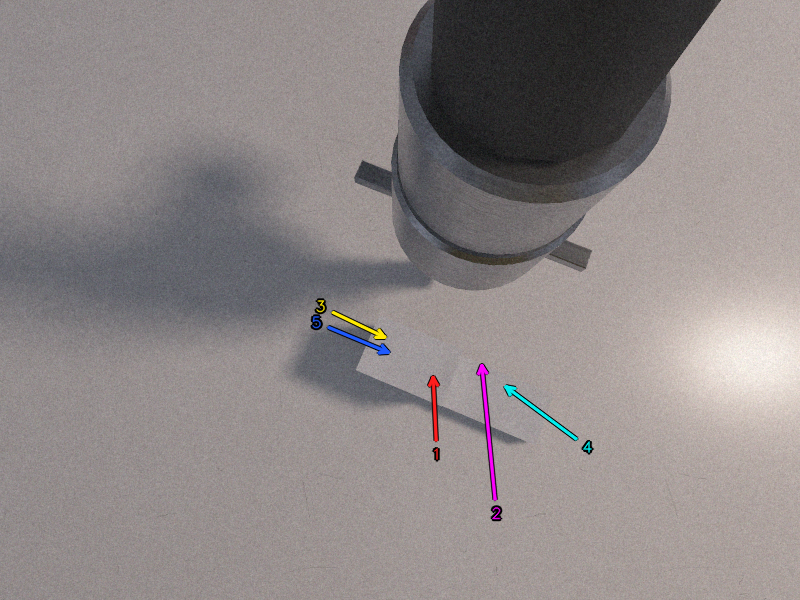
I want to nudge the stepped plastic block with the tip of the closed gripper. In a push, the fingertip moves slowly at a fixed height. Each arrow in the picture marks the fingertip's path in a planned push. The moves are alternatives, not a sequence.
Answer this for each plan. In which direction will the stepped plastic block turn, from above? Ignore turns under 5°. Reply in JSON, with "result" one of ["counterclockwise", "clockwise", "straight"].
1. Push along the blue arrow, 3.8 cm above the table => {"result": "straight"}
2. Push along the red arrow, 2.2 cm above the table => {"result": "straight"}
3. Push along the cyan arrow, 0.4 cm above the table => {"result": "counterclockwise"}
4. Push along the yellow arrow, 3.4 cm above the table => {"result": "straight"}
